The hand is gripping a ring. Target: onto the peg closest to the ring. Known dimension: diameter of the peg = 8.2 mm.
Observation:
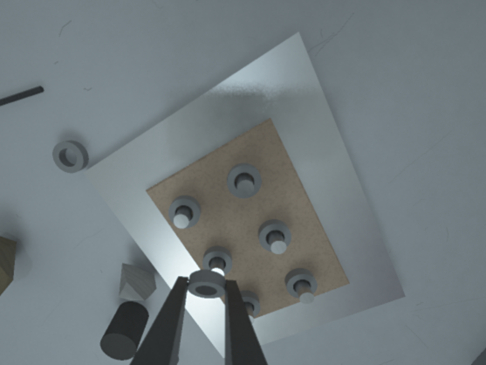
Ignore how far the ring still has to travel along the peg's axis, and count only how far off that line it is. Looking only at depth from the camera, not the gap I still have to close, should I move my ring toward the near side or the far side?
Toward the far side.

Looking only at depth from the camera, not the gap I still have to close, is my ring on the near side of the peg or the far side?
It's on the near side.

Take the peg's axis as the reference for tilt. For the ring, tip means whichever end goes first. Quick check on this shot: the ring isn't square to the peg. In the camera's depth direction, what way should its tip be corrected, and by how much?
Away from the camera, 25°

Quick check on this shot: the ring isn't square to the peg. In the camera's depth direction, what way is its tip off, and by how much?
Toward the camera, 25°
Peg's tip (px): (216, 274)
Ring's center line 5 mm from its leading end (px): (206, 287)
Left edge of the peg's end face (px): (209, 273)
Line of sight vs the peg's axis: 37°

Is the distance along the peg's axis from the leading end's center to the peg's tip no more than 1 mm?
No
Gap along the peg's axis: 15.5 mm
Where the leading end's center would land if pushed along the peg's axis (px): (209, 260)
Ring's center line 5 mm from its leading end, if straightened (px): (206, 285)
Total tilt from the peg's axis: 25°
